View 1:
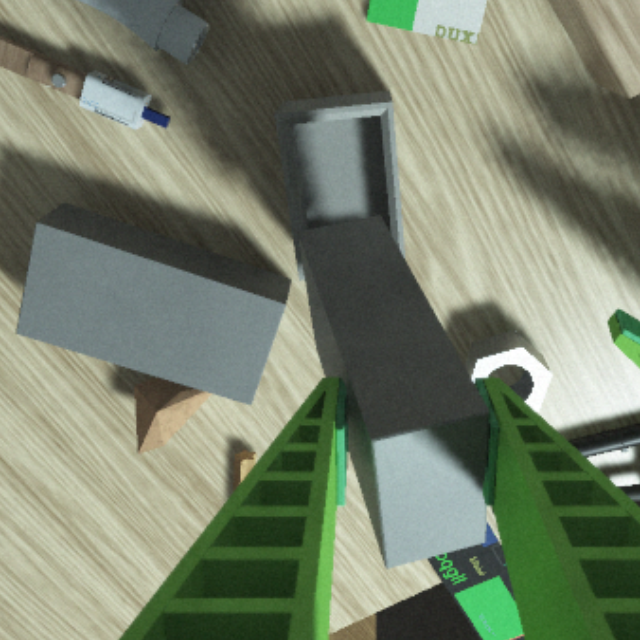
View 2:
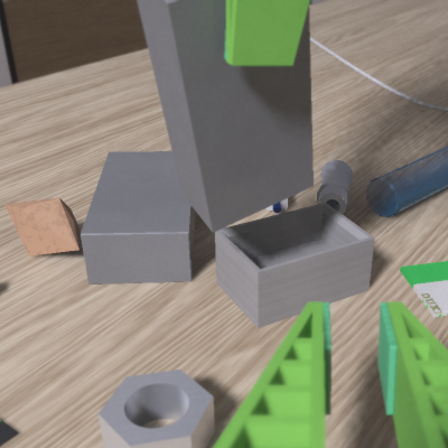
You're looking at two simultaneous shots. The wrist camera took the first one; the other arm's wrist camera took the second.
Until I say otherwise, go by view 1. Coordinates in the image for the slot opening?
(343, 195)
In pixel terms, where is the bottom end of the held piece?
(346, 284)
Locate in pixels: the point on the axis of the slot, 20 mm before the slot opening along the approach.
(341, 216)
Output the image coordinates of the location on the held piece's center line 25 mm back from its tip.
(369, 340)
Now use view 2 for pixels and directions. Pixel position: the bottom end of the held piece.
(248, 190)
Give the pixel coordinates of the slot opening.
(295, 234)
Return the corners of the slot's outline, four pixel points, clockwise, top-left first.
(228, 232), (323, 207), (361, 236), (262, 264)
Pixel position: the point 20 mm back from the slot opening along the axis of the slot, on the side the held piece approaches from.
(297, 183)
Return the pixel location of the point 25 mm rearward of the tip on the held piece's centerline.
(240, 129)
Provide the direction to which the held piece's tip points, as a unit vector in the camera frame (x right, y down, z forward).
[0.01, 0.65, 0.76]
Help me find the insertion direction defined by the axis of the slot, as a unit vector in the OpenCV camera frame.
[-0.05, 0.84, 0.54]
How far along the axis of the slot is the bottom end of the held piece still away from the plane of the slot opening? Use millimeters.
21 mm
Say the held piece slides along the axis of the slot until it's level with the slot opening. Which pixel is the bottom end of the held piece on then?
(248, 245)
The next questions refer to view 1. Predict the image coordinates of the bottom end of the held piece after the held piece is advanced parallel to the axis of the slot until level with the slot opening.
(347, 258)
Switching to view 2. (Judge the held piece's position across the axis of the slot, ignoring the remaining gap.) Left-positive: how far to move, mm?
-16 mm
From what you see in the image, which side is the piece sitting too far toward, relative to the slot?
The left
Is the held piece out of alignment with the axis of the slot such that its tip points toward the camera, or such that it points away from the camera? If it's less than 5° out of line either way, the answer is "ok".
Away
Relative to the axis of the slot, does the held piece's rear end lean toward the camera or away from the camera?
Toward
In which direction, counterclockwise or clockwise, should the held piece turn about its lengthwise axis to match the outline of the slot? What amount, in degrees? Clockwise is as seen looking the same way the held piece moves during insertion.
Clockwise, 1°
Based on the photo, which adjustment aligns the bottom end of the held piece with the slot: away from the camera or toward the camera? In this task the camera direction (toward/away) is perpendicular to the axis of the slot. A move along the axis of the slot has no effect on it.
Away
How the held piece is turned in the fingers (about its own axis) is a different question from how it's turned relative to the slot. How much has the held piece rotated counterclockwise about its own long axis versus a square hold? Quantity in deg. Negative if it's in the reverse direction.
5
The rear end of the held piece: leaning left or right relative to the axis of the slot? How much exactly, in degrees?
Left, 5°
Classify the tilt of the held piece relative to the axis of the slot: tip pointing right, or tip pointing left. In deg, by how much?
Right, 5°
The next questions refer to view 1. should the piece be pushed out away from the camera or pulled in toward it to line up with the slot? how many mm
pulled in toward the camera, 18 mm
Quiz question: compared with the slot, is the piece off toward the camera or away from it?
Away from it
